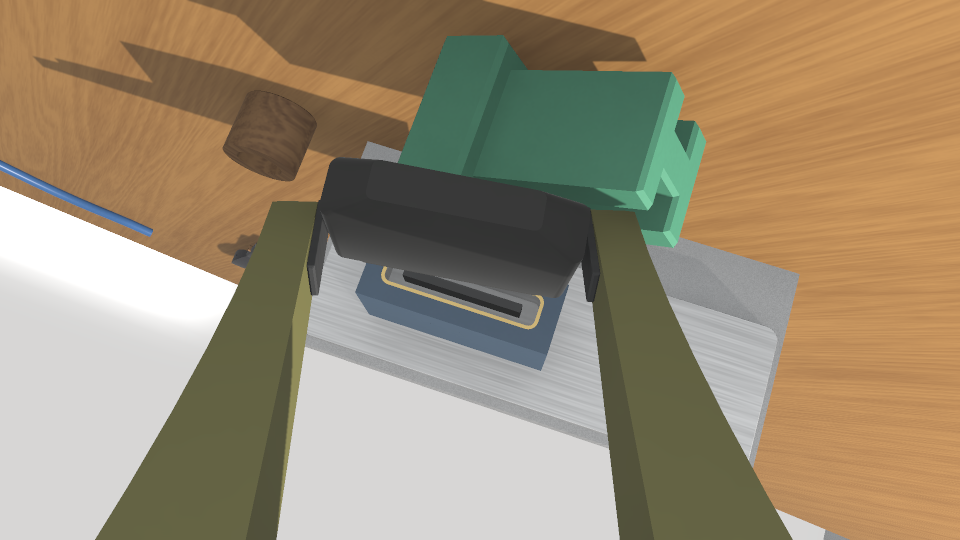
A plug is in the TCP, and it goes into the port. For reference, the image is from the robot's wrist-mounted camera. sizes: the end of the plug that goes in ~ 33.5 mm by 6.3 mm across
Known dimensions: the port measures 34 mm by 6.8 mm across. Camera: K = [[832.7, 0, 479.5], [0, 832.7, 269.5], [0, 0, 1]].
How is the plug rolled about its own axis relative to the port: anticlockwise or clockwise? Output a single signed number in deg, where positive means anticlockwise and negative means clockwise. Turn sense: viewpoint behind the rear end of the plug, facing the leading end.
8
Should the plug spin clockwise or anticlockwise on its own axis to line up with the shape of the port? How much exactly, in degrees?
8° clockwise
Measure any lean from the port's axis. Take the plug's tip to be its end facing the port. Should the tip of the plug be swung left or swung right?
It should be swung right.
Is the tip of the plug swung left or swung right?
It's swung left.
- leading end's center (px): (452, 262)
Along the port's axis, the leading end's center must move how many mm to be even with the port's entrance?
Can't tell exactly when looking along the axis: probably 22 to 40 mm. A look from the side would settle it.
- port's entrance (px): (462, 288)
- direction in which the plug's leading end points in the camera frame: [-0.05, 0.28, 0.96]
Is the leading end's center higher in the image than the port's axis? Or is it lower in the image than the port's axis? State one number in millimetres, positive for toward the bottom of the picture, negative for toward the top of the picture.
3
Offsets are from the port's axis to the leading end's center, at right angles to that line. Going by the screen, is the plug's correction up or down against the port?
The correction is up on the screen.
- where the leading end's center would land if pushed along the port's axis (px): (458, 300)
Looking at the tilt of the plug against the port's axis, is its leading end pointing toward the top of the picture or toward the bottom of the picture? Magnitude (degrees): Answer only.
1° down
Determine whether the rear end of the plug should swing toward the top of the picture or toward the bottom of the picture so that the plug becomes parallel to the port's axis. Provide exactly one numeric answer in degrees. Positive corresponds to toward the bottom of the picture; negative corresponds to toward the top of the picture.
1
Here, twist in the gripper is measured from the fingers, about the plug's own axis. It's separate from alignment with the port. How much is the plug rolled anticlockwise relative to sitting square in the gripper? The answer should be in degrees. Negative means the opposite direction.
-10
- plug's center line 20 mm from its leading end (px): (454, 226)
